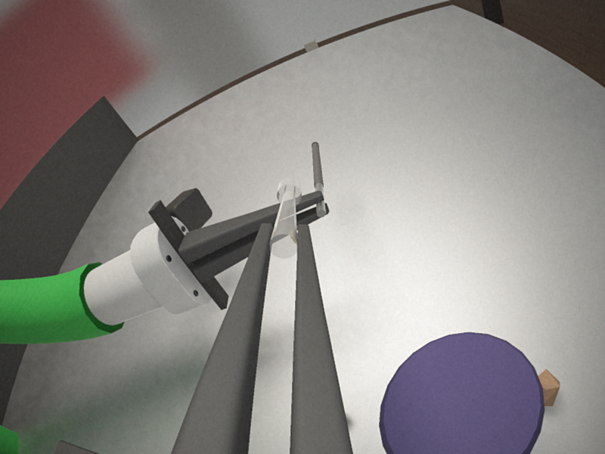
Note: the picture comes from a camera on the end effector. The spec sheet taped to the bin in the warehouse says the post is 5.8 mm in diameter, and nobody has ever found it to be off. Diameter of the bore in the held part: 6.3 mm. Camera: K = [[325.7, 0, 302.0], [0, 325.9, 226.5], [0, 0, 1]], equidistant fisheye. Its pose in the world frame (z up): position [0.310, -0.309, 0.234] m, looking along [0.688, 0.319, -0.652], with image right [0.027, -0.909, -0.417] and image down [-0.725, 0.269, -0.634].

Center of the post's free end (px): (321, 213)
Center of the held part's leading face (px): (290, 188)
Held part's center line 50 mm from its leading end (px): (285, 231)
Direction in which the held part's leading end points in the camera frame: [0.01, -0.48, 0.88]
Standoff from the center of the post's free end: 10.9 mm
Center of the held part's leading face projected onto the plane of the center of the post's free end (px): (290, 181)
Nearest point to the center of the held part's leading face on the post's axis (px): (322, 222)
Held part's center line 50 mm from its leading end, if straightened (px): (285, 236)
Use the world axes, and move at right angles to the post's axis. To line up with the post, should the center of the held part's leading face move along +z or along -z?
-z
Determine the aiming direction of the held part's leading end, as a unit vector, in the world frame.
[0.95, 0.14, -0.27]
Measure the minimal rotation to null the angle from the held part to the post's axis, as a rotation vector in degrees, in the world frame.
[0, -3, -1]
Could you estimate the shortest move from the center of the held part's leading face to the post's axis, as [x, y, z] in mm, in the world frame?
[-5.4, -8.4, -27.6]
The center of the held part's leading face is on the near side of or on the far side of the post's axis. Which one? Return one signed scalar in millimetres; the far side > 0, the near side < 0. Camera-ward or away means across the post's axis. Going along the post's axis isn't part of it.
-22.6
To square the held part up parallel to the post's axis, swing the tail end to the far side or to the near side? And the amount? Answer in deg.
Far side, 3°
